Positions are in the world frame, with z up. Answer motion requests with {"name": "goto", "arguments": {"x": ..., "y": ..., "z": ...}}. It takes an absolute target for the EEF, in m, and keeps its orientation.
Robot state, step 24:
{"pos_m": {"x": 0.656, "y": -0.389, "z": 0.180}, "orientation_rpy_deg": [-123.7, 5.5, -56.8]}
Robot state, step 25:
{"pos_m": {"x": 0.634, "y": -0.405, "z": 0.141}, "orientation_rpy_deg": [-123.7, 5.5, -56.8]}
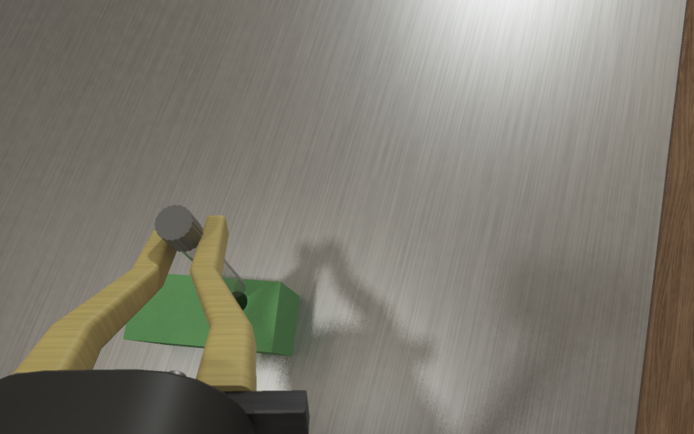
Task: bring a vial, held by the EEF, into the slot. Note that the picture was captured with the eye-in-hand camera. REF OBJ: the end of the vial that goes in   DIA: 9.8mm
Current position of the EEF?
{"x": 0.634, "y": -0.405, "z": 0.141}
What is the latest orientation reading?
[-123.7, 5.5, -56.8]
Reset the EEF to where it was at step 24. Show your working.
Now at {"x": 0.634, "y": -0.405, "z": 0.141}
Move by {"x": 0.022, "y": 0.016, "z": 0.039}
x: 0.634 + 0.022 = 0.656
y: -0.405 + 0.016 = -0.389
z: 0.141 + 0.039 = 0.180
Answer: {"name": "goto", "arguments": {"x": 0.656, "y": -0.389, "z": 0.180}}
